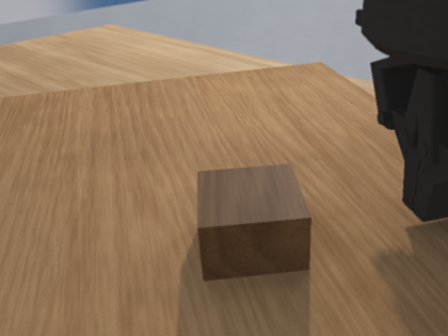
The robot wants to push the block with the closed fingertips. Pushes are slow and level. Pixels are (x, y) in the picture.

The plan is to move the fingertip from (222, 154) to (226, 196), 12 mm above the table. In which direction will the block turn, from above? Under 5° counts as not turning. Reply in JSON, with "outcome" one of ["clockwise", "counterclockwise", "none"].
{"outcome": "counterclockwise"}
